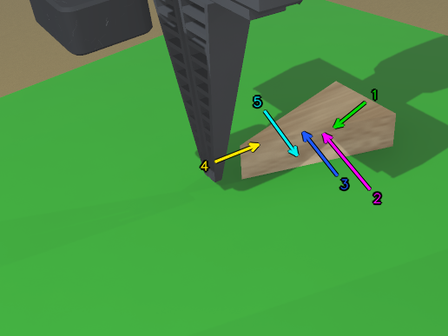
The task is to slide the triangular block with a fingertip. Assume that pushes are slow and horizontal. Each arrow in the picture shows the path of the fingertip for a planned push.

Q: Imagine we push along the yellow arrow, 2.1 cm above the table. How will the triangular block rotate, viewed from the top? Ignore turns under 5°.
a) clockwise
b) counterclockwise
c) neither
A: c
